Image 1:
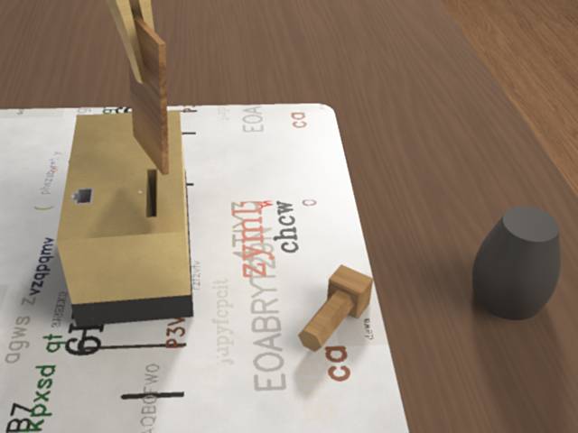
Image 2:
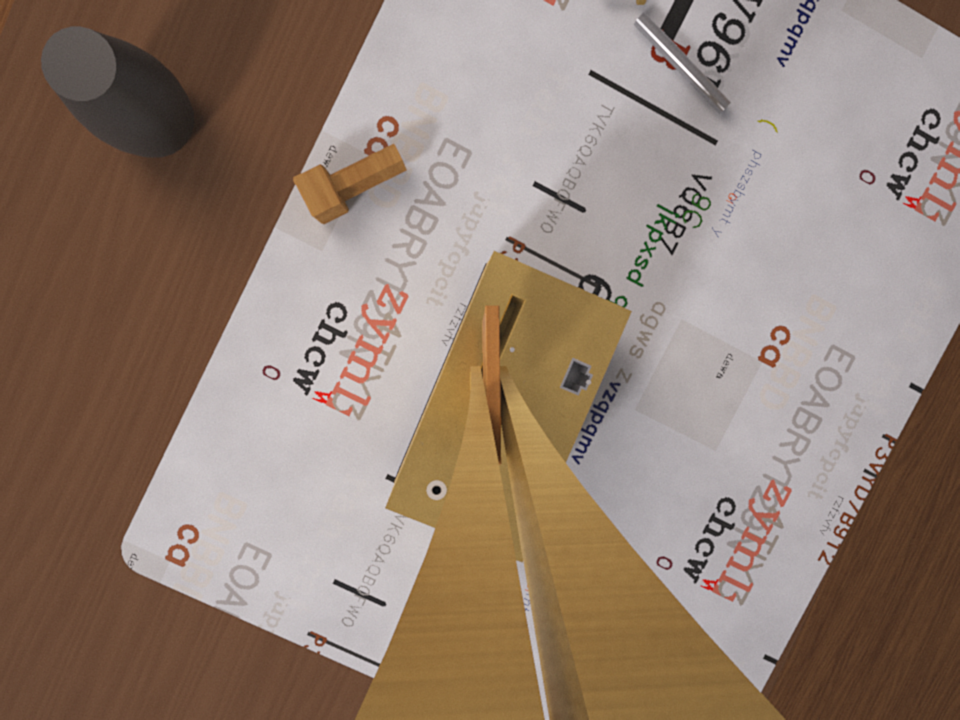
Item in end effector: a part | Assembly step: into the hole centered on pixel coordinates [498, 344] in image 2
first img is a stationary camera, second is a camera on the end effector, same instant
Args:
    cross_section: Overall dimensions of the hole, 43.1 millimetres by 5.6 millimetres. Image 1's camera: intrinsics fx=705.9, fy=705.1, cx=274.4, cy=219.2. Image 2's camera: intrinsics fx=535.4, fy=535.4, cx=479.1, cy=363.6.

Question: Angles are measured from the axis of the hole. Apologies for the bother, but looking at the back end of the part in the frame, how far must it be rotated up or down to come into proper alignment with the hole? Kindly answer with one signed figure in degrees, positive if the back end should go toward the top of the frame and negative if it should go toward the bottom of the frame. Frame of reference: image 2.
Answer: -3°
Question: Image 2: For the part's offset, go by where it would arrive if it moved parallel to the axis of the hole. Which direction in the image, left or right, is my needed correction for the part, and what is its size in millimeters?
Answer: Right, 6 mm
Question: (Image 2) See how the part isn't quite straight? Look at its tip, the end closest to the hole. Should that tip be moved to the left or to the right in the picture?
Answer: Left
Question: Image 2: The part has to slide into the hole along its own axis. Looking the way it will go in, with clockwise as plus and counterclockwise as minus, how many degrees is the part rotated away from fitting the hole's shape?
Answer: -24°
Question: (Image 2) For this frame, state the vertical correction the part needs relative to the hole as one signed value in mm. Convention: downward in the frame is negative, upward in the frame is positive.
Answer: +12 mm
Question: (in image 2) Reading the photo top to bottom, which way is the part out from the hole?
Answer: Toward the bottom
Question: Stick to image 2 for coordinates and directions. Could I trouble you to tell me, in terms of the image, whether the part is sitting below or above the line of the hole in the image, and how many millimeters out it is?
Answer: Below, 12 mm
